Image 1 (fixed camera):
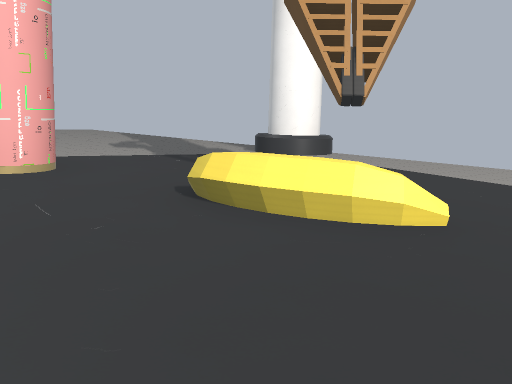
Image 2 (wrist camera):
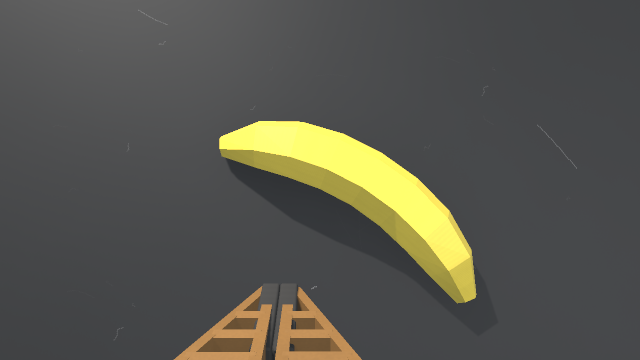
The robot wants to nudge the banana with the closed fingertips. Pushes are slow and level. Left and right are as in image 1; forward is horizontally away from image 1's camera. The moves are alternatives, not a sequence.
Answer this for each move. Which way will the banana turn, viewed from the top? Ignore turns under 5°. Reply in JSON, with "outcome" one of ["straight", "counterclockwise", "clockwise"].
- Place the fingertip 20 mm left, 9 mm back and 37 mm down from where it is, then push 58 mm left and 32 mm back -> {"outcome": "counterclockwise"}
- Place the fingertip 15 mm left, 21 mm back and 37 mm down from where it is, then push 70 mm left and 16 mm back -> {"outcome": "counterclockwise"}
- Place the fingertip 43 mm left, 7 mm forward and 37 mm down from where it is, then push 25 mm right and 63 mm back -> {"outcome": "clockwise"}
